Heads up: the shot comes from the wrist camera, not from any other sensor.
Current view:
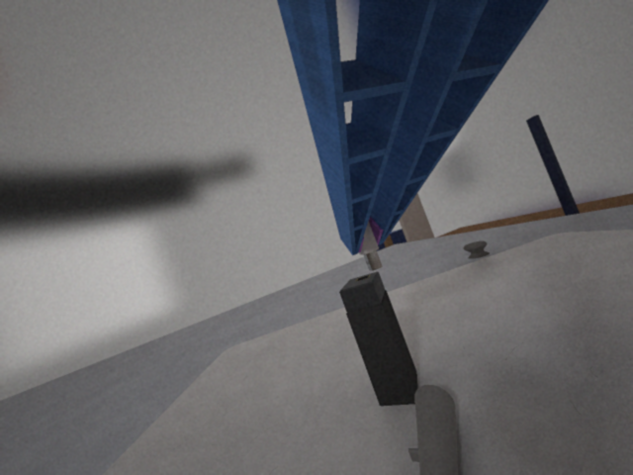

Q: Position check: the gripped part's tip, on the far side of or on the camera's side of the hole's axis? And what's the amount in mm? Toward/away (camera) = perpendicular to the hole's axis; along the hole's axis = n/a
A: Can't tell exactly from this view: somewhere between 4 mm to the camera's side and 11 mm to the far side. I'd look again from closer, or from another side.

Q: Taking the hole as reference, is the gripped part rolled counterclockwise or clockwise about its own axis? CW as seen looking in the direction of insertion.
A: Counterclockwise

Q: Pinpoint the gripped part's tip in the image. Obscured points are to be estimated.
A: (375, 268)

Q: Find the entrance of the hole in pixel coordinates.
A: (362, 278)

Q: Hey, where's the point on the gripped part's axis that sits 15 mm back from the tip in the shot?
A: (367, 248)

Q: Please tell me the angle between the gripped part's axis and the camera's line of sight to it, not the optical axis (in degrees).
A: 80

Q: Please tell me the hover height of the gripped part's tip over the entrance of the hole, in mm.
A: 3

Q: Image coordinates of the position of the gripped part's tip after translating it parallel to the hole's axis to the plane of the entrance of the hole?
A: (376, 272)

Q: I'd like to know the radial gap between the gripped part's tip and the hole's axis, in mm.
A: 10
